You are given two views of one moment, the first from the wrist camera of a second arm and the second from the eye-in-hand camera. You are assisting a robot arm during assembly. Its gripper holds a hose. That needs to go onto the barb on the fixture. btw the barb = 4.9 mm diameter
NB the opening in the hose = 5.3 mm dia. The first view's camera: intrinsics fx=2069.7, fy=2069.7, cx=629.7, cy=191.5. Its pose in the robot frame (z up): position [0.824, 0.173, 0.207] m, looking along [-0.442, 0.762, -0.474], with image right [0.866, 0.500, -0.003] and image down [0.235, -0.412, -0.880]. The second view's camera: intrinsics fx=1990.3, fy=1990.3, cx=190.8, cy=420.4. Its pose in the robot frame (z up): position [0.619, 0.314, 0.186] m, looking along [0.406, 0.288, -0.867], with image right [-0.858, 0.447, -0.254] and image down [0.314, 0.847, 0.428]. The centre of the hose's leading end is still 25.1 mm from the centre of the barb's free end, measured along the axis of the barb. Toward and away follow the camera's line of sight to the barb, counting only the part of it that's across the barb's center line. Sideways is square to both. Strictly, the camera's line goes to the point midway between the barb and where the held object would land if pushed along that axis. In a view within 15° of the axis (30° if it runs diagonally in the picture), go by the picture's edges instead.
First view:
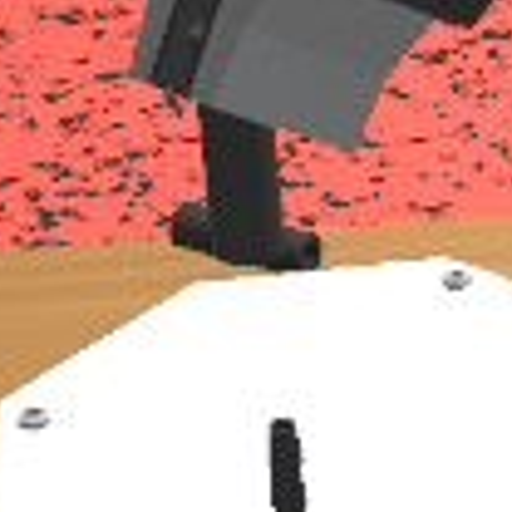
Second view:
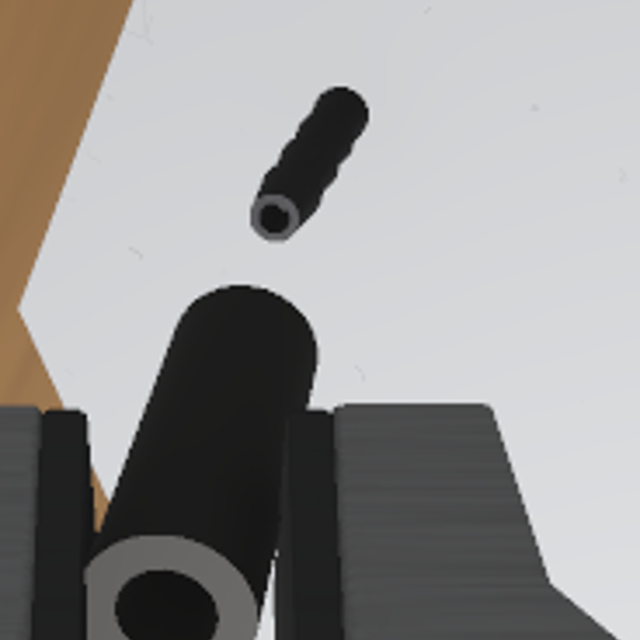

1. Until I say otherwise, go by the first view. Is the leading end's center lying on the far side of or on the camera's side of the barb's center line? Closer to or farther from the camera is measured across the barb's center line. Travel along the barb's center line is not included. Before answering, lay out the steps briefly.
The first view: leading end at (249, 251), barb at (281, 425)
The second view: leading end at (245, 350), barb at (274, 218)
Let g be the gap along the axis, d the offset away from the first view's camera, and s the offset to the right in the first view
s ≈ -1.8 mm
In the first view it looks 22.6 mm out along the axis: 0.83 g + 0.56 d = 22.6
In the second view it looks 3.0 mm across the axis (right is positive): 0.99 d + 0.15 s = 3.0
Solving: g = 25.0 mm, d = 3.3 mm
Final answer: Far side
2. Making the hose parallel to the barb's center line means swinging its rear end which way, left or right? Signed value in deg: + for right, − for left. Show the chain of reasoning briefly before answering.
Leading end at (249, 251)
10 mm back along its center line: (242, 179)
If it were straight, that would be at (242, 183)
The difference has a component of 0.0 px left
At about 8.02 px/mm, that's 0.0 / 8.02 = 0.0 mm
Its rear end leans asin(0.0 / 10) = 0° that way
Final answer: 0
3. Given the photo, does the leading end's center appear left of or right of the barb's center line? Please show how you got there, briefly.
Leading end at (249, 251), barb at (281, 425)
Gap along the axis ≈ 25.1 mm
Pushed straight on, it lands at (266, 413)
Its miss has a component of 13.8 px left
Scale that way ≈ 7.59 px/mm
Offset = 13.8 / 7.59 = 1.8 mm
Final answer: Left
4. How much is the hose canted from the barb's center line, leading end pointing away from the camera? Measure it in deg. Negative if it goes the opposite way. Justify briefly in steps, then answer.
Leading end at (249, 251)
10 mm back along its center line: (242, 179)
If it were straight, that would be at (242, 183)
The difference has a component of 3.9 px away from the camera
At about 3.64 px/mm, that's 3.9 / 3.64 = 1.1 mm
Its rear end leans asin(1.1 / 10) = 6° that way, so its leading end points towards the camera
Final answer: -6
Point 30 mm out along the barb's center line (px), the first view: (262, 229)
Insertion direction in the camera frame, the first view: [0.00, 0.88, 0.47]
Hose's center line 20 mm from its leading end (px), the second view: (197, 511)
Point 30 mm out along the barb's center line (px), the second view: (168, 383)
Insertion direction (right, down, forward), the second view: [0.25, -0.43, 0.87]
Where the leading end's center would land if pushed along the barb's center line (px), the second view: (323, 215)
